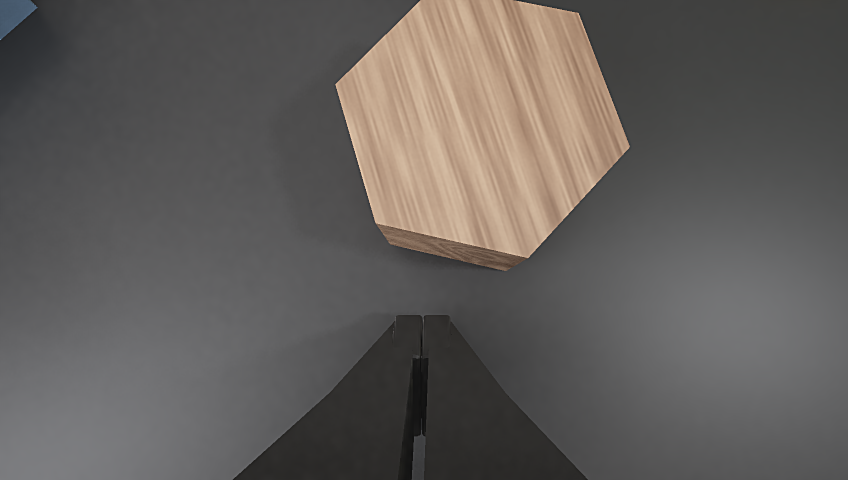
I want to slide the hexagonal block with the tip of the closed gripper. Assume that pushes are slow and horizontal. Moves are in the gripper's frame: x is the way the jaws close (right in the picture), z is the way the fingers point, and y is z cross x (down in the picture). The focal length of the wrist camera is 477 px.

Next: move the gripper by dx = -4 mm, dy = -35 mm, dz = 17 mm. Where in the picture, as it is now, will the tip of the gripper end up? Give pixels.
(408, 200)

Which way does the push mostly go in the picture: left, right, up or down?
up

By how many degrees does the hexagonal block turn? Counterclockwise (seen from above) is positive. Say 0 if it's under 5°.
-19

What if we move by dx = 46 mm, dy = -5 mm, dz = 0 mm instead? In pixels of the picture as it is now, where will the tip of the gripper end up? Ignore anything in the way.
(611, 333)

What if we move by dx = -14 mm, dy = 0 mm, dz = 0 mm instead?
(369, 350)
